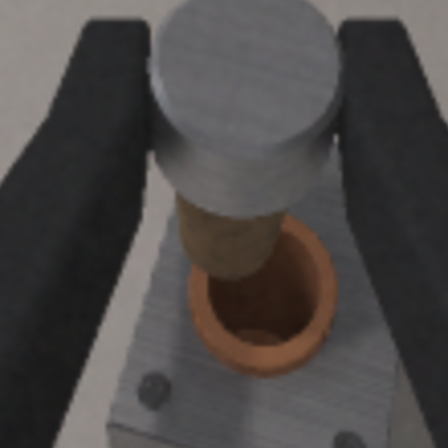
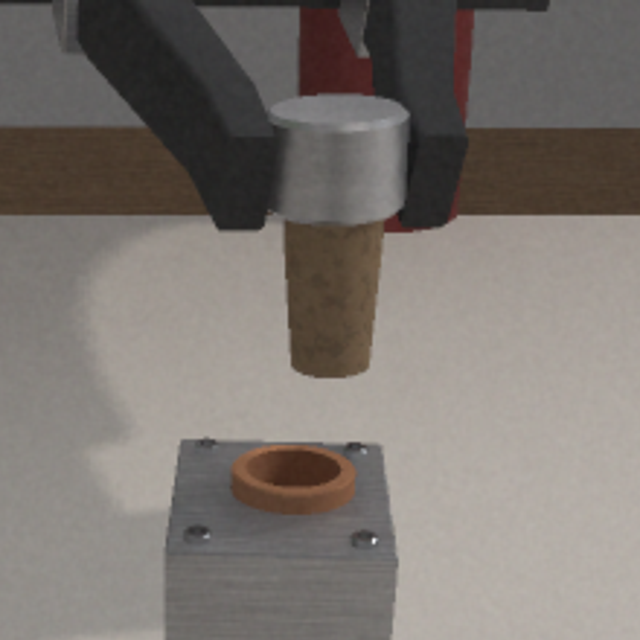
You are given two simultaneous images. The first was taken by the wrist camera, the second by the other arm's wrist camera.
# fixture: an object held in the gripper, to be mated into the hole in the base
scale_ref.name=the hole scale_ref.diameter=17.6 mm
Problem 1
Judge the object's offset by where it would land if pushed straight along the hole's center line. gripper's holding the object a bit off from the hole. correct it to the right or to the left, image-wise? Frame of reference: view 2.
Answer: to the left

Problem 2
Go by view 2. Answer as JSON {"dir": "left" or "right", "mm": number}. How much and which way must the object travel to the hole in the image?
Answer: {"dir": "left", "mm": 5.6}

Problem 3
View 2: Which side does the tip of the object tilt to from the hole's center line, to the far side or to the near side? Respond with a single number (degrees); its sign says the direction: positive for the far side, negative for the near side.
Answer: 1.1

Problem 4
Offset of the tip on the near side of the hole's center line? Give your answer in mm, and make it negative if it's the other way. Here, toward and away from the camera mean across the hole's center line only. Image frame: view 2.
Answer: -1.9

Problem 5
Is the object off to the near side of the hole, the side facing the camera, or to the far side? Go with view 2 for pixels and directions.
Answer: far
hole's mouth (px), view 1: [263, 283]
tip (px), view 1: [228, 227]
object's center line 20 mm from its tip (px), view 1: [236, 156]
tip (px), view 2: [330, 364]
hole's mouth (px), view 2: [293, 467]
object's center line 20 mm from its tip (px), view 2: [333, 251]
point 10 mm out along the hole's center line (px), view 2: [295, 416]
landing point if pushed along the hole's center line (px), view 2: [324, 465]
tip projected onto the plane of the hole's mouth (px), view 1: [225, 284]
